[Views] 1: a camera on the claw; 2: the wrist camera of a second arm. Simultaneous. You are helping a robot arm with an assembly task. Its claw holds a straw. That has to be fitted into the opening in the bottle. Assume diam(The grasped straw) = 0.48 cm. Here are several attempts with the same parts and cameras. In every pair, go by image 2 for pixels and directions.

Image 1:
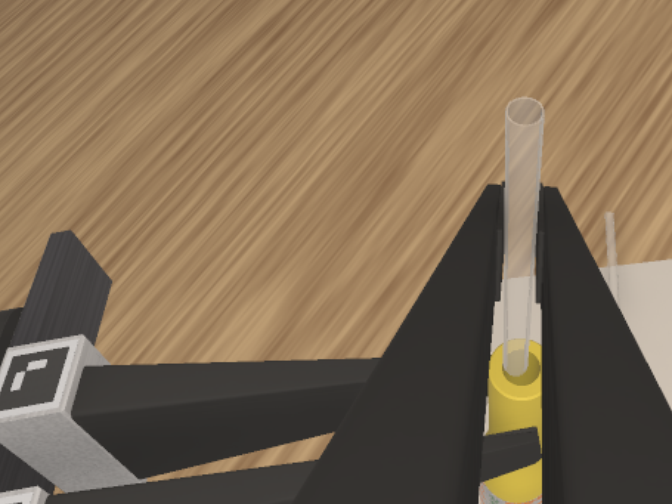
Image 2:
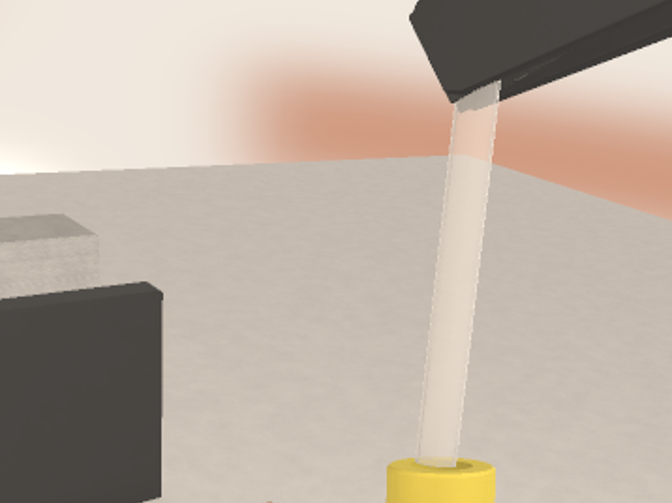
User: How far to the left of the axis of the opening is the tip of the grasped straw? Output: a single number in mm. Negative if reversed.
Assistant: 0.7
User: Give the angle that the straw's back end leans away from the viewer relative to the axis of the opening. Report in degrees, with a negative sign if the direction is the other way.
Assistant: -1
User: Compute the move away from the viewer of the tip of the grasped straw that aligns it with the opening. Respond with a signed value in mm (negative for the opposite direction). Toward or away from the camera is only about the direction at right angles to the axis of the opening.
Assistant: 1.0
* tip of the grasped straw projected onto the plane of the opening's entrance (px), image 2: (435, 466)
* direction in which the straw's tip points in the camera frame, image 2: [-0.11, 0.99, 0.13]
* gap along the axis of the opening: 0.4 mm

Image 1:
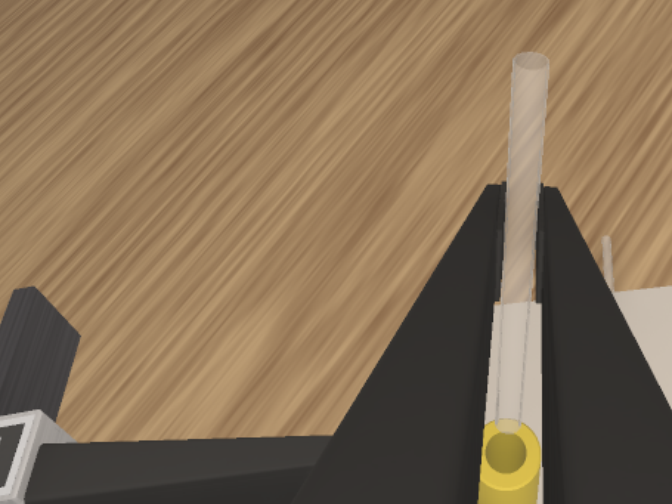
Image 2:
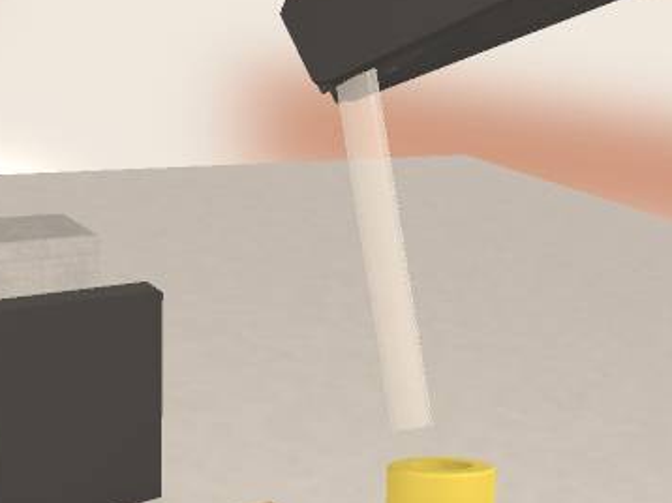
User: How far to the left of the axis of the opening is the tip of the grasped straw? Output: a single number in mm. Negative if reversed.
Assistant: 3.5
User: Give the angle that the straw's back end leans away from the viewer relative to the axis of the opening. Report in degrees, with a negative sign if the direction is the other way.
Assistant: 3
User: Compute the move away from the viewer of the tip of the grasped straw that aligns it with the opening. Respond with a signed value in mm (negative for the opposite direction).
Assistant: -0.9
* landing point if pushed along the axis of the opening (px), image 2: (411, 463)
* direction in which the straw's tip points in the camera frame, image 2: [0.16, 0.99, 0.05]
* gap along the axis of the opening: 4.3 mm
